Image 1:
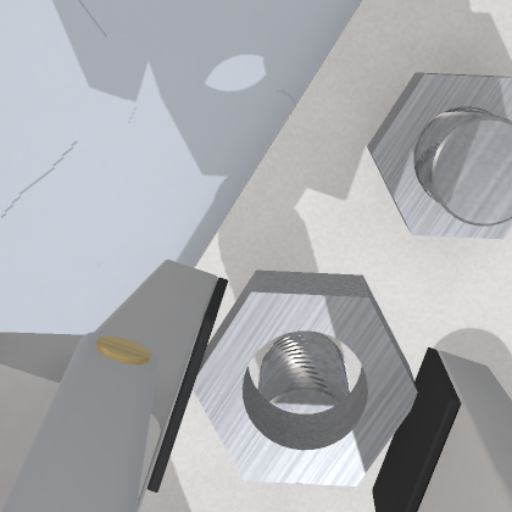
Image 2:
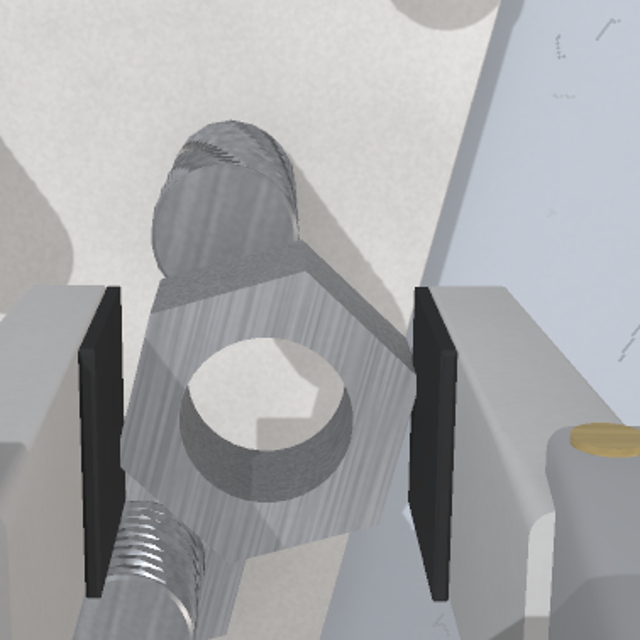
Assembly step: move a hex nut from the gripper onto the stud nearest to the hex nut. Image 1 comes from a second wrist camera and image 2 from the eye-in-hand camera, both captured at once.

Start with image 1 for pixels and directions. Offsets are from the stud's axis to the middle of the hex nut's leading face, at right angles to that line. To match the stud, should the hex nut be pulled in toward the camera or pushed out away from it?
Pushed out
